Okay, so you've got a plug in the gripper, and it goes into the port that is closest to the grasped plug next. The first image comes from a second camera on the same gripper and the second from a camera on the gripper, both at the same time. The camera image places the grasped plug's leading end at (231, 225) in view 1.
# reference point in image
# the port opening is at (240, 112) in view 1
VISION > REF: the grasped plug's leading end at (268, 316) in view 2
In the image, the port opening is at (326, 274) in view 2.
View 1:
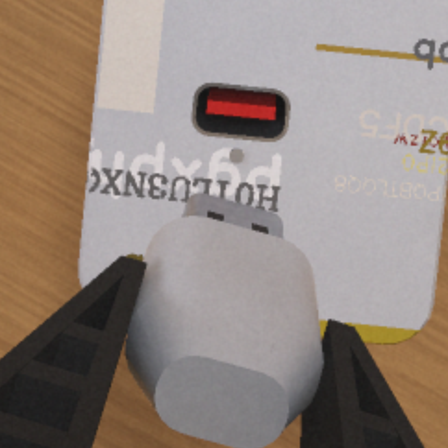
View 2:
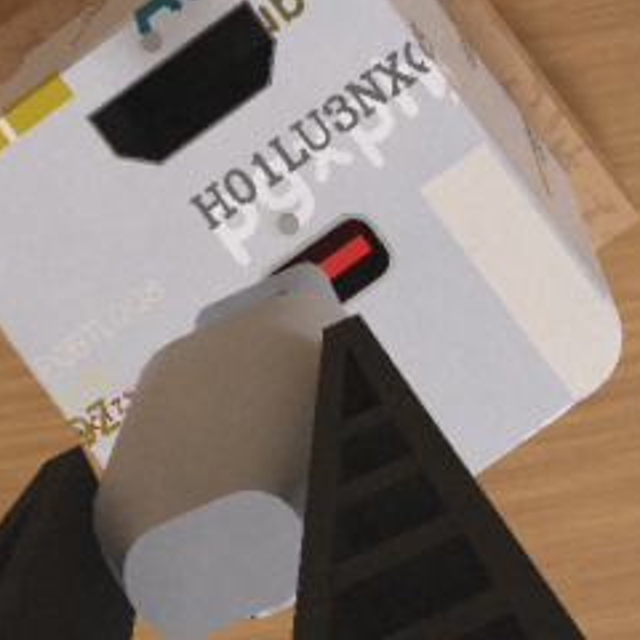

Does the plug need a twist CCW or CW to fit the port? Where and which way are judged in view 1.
It needs an 11° twist CCW.
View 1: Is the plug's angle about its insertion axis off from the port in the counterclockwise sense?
No.
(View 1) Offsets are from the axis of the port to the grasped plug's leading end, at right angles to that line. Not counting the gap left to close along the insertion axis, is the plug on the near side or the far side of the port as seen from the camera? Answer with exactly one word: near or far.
far
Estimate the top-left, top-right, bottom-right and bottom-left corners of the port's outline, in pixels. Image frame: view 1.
(198, 84), (287, 94), (283, 139), (194, 130)
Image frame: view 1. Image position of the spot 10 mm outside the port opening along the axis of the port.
(237, 141)
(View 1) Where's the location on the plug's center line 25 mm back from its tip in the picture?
(223, 366)
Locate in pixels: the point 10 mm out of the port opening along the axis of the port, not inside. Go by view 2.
(323, 327)
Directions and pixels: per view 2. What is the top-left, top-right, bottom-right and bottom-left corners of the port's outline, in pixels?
(255, 284), (358, 210), (398, 264), (295, 338)
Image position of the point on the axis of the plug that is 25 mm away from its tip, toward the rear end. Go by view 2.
(227, 514)
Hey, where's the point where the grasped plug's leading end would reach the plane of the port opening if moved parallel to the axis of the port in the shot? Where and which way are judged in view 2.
(283, 220)
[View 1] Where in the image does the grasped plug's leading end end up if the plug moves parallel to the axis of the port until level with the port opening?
(238, 159)
